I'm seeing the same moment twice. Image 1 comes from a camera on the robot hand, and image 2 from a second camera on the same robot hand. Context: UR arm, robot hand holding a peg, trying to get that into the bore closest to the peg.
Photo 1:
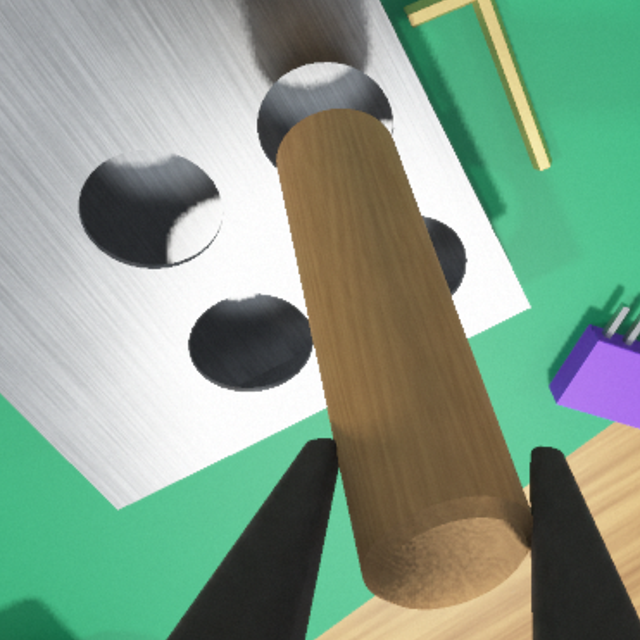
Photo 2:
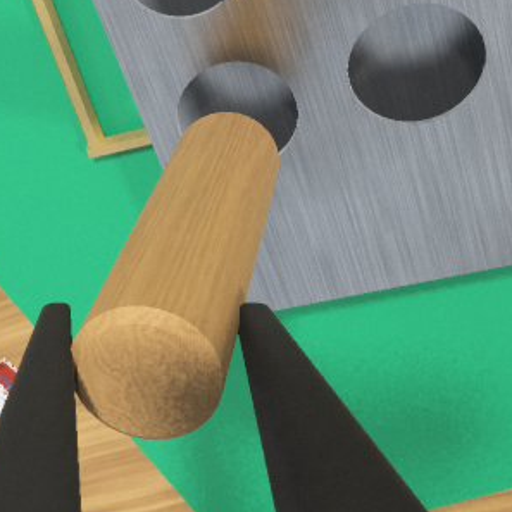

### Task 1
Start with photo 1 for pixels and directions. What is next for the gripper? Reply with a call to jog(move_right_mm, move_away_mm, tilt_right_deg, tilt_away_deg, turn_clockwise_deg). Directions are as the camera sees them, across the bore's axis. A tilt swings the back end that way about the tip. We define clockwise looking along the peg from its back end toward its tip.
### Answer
jog(-0.5, 1.7, -1, -9, 0)
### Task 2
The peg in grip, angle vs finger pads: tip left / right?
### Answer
Left
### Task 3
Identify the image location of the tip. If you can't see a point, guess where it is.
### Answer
(336, 154)
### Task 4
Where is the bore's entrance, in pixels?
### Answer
(326, 126)
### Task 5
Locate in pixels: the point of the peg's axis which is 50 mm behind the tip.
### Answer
(381, 312)
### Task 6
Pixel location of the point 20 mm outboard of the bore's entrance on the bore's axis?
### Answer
(336, 164)
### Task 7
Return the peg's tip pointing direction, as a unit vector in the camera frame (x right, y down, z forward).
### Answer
[-0.31, -0.64, 0.70]
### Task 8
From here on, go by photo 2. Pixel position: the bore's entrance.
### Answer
(236, 117)
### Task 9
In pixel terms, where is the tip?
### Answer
(227, 159)
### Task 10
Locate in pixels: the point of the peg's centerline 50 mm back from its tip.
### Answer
(194, 244)
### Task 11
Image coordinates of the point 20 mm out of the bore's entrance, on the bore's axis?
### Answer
(228, 155)
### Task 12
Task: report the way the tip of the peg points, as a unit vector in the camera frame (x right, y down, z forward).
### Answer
[0.30, -0.48, 0.83]
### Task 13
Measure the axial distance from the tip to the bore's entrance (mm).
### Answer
18.8 mm
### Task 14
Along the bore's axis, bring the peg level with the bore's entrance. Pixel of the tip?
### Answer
(234, 123)
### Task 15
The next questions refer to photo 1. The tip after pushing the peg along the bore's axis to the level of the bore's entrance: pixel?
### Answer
(327, 119)
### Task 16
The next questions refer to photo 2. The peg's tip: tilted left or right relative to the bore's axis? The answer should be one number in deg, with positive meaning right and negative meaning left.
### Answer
3.3
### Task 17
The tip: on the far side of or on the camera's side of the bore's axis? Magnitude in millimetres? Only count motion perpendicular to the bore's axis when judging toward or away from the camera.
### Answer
Far side, 1.8 mm
